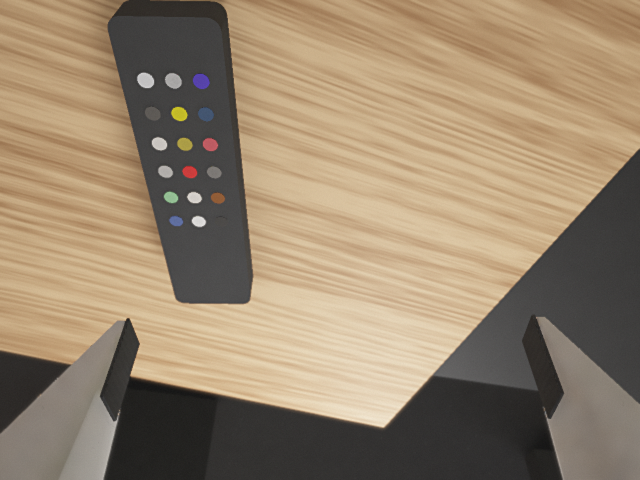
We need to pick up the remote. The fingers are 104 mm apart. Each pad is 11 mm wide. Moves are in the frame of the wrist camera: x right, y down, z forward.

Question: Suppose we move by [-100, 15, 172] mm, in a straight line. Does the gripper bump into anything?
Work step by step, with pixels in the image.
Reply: Path of the gripper's tip: [329, 329] to [154, 305]
Height above the table: 147 mm to 31 mm
Nothing is in the way.
Answer: No.

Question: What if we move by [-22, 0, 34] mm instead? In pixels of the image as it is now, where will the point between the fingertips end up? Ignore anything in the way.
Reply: [261, 312]

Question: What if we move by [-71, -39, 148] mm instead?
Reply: [193, 212]

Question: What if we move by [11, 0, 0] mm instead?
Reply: [369, 329]

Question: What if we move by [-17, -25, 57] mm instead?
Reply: [282, 237]
